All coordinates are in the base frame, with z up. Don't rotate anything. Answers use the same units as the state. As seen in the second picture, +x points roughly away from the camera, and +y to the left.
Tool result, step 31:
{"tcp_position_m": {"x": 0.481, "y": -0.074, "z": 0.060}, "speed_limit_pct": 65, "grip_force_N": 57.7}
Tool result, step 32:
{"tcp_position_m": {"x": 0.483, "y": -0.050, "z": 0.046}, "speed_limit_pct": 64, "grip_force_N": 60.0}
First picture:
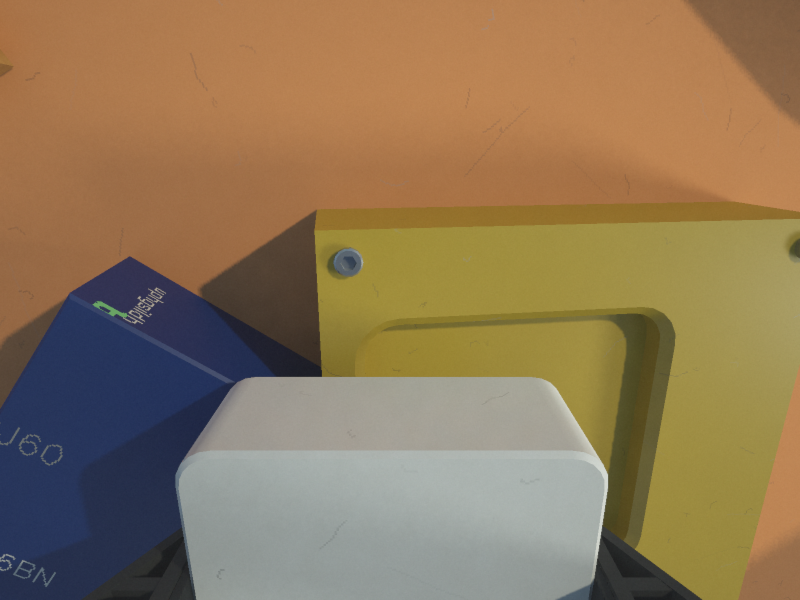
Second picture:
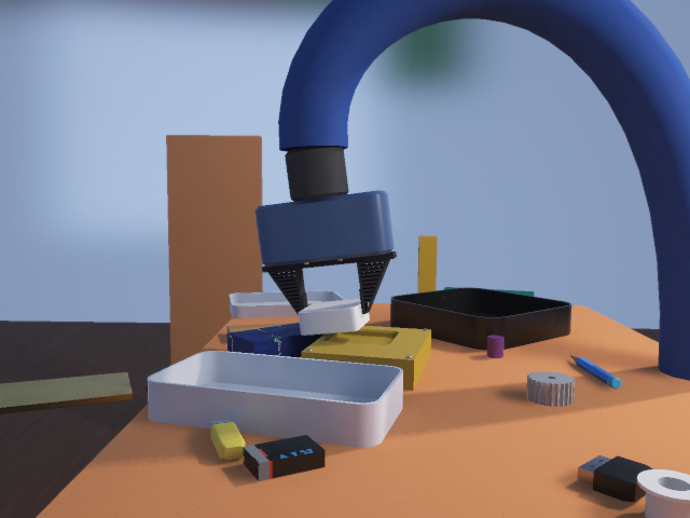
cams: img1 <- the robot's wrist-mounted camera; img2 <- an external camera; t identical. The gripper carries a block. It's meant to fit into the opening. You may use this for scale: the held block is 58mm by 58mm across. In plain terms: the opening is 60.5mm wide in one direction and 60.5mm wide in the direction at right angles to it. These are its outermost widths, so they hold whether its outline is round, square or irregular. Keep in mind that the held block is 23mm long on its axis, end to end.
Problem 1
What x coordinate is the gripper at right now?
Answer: 0.483
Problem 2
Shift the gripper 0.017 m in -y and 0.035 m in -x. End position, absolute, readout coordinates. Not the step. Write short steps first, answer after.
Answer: Now at {"x": 0.483, "y": -0.050, "z": 0.046}
Move by {"x": -0.035, "y": -0.017, "z": 0.000}
x: 0.483 - 0.035 = 0.448
y: -0.050 - 0.017 = -0.067
z: 0.046 + 0.000 = 0.046
Answer: {"x": 0.448, "y": -0.067, "z": 0.046}
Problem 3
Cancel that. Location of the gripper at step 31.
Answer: {"x": 0.481, "y": -0.074, "z": 0.060}
